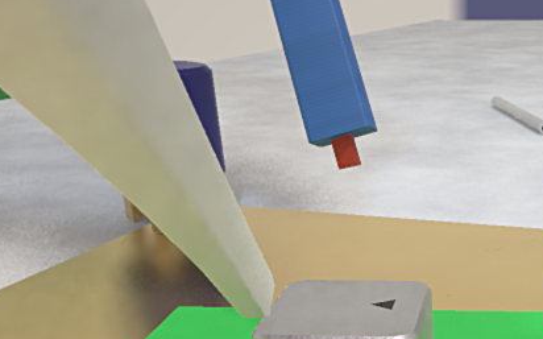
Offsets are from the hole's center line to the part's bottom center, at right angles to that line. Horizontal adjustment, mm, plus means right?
4.2 mm
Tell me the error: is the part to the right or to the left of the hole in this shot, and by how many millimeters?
To the left, 4.2 millimeters
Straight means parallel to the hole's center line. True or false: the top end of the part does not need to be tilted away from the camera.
True
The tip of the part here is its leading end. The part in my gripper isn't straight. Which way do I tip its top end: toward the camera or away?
Toward the camera.
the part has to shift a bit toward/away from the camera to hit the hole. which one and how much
away, 2.0 mm
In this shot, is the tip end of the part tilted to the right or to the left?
It's tilted to the right.
